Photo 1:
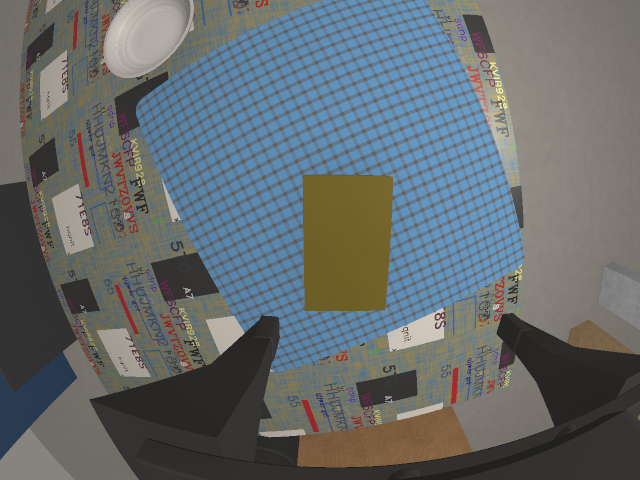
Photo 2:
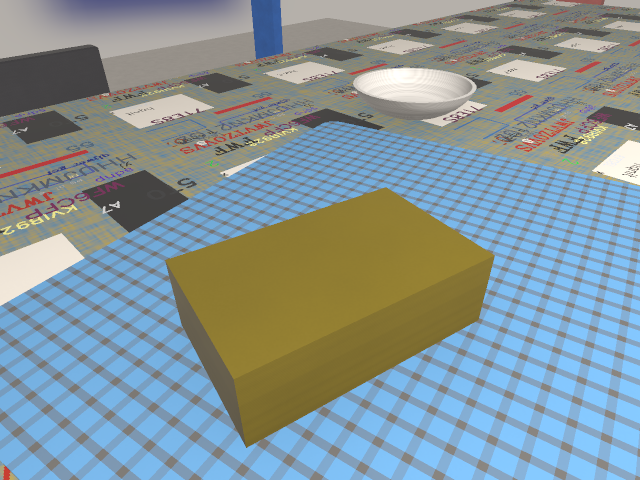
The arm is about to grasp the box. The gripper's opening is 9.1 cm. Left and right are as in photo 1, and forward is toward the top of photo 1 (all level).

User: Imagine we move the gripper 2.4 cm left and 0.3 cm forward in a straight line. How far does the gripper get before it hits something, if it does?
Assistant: All the way
